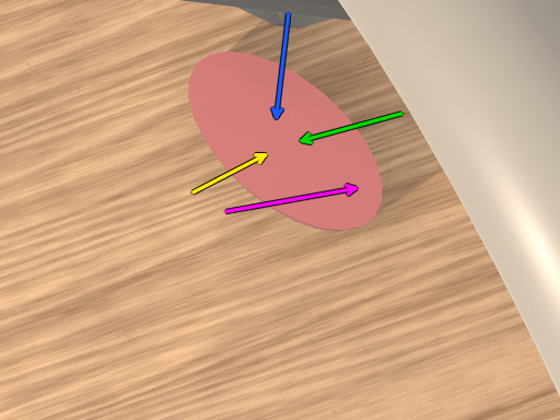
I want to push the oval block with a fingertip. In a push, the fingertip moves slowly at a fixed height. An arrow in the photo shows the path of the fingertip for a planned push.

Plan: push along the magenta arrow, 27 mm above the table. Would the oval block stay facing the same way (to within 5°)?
No.
